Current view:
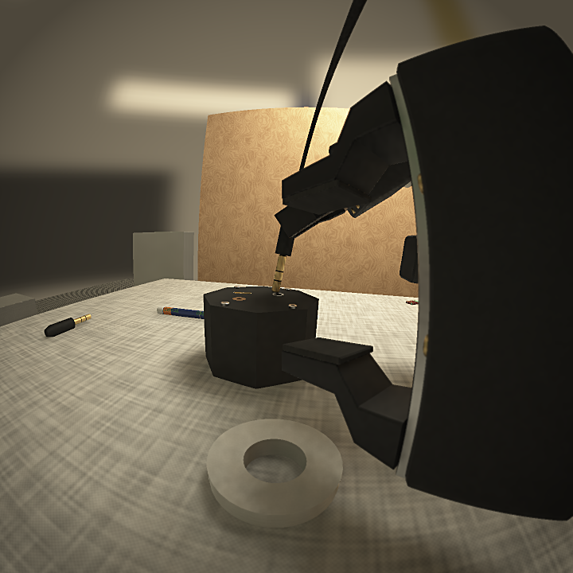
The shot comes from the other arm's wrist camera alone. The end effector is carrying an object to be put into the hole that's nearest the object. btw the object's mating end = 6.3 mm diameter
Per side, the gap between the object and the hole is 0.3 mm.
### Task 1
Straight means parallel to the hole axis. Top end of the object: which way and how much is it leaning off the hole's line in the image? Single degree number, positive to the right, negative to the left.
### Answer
9°
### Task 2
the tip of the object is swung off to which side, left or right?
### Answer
left
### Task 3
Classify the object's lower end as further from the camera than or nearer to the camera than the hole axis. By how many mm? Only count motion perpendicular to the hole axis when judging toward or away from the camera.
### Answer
Unclear from this view: probably between 4.0 mm nearer and 13.0 mm further. I'd look again from closer, or from another side.
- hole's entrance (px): (278, 294)
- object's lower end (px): (275, 292)
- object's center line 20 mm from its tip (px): (280, 267)
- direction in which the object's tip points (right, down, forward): [-0.20, 0.97, 0.13]
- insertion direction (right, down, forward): [-0.05, 0.98, 0.18]
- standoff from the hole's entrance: 1.7 mm
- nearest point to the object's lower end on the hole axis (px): (278, 292)
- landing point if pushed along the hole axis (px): (275, 294)
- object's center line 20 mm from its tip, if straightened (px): (276, 267)
